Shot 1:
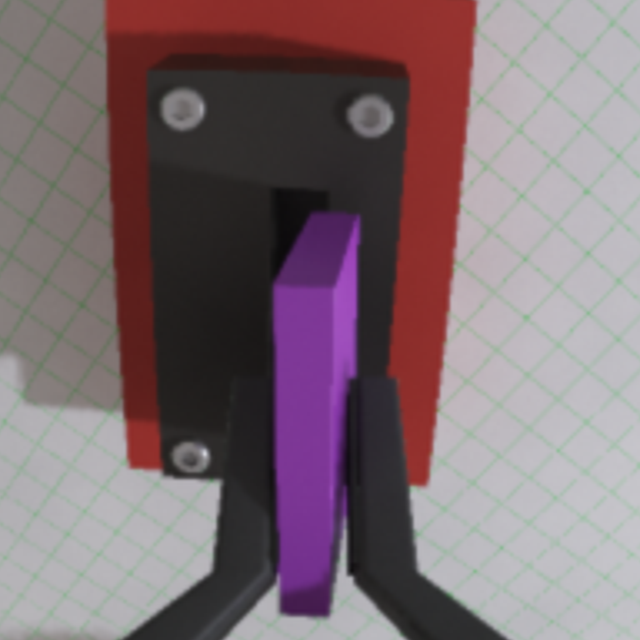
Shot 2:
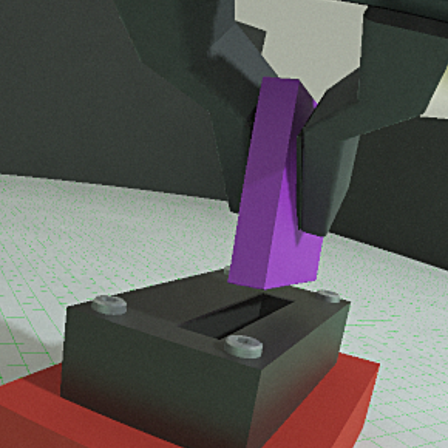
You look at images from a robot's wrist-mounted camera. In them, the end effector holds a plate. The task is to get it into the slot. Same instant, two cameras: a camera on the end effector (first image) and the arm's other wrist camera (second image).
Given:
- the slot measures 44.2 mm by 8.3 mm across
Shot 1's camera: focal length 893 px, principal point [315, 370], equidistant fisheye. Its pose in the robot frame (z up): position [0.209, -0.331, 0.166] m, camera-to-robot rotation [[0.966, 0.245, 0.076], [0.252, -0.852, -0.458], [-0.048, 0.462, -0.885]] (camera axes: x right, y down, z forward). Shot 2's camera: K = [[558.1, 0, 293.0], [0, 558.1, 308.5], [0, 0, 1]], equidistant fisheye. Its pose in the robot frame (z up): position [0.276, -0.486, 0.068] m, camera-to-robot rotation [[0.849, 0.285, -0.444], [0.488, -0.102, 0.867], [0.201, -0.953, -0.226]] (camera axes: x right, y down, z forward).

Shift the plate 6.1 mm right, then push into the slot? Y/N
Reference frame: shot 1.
No. That move goes the wrong way. Tilt the plate's rear end 4 deg right and 5 deg farther from the camera, pivoting on its leading end. Roll it 2 deg clockwise, as seen from its rear end. Move the plate 6.1 mm left. Then slide it straight in.
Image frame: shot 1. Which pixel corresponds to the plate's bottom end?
[333, 353]
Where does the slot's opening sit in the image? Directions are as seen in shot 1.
[295, 326]
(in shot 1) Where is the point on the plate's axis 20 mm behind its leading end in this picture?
[318, 409]
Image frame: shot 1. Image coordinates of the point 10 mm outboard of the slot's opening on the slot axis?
[291, 355]
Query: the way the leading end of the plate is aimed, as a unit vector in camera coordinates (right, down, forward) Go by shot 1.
[0.11, -0.38, 0.92]
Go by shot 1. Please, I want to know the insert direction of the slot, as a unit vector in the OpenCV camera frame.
[0.05, -0.46, 0.89]
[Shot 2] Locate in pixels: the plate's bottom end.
[279, 281]
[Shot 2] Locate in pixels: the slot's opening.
[245, 311]
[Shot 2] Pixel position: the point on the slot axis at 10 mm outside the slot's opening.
[254, 264]
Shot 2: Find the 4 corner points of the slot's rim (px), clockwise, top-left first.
[176, 326], [263, 292], [294, 300], [219, 339]
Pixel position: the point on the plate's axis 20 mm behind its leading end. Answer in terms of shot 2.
[295, 184]
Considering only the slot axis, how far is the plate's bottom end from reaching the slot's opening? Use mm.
8.0 mm
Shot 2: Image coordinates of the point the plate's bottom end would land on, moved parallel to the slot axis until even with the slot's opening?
[271, 319]
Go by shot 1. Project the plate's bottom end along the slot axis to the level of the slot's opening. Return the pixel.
[334, 330]
